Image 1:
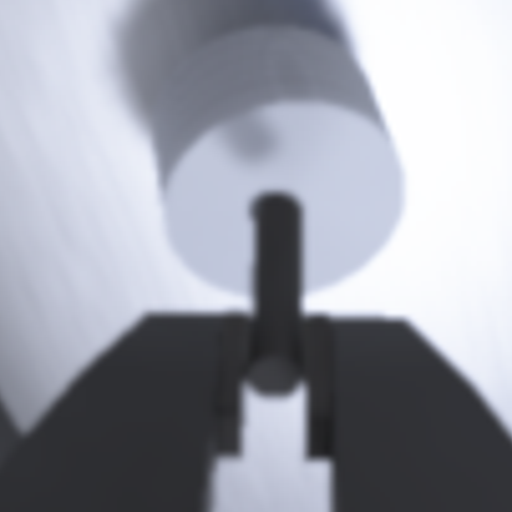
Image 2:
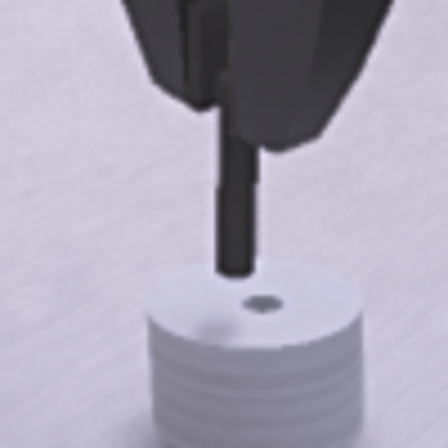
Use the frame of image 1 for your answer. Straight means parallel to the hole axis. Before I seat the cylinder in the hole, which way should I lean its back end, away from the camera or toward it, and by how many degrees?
Away from the camera, by 6 degrees.
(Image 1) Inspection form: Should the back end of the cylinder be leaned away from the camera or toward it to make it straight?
The back end should be leaned 6° away from the camera.
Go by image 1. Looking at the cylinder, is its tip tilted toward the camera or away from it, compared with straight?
away
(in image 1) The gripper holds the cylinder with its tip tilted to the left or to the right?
The tip is tilted to the right.
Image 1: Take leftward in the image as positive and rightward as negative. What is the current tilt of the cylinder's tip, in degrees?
-9°
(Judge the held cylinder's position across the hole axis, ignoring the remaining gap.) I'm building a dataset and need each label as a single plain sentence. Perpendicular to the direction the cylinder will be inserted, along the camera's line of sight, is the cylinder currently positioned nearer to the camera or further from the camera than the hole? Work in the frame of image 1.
It is positioned nearer to the camera.
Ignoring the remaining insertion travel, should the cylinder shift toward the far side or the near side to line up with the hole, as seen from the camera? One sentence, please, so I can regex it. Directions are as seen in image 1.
It should shift toward the far side.
